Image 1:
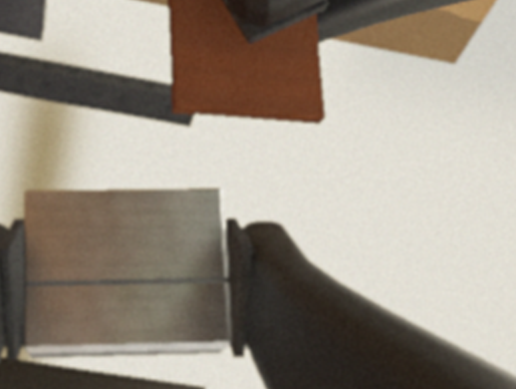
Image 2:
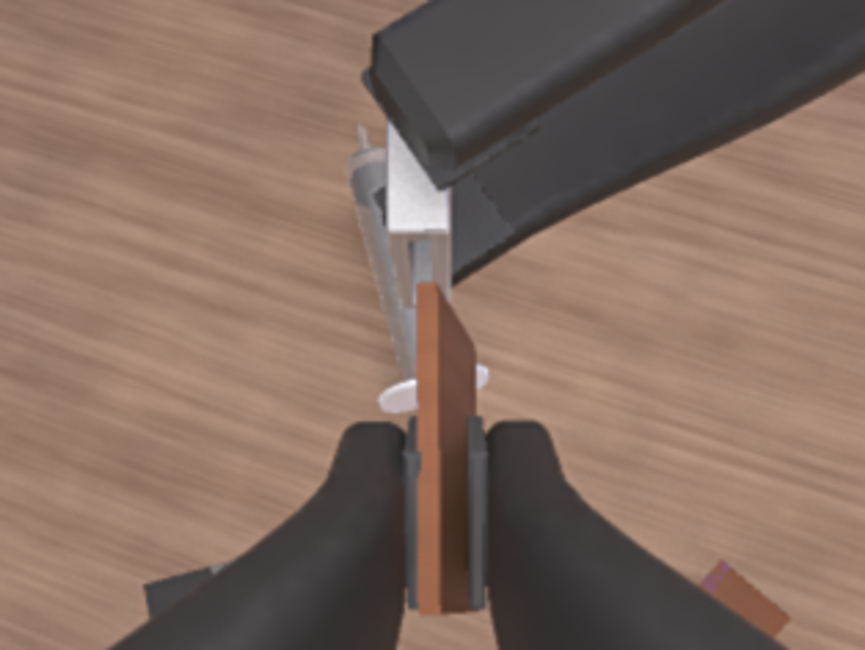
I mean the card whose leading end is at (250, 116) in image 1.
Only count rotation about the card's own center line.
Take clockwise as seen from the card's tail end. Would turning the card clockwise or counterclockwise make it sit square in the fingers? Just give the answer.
Clockwise

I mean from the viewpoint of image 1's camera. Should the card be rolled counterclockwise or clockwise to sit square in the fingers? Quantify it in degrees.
10° counterclockwise

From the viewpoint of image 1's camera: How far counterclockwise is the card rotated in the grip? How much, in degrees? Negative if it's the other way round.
-10

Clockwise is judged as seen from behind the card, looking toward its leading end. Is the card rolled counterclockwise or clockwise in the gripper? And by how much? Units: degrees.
10° counterclockwise
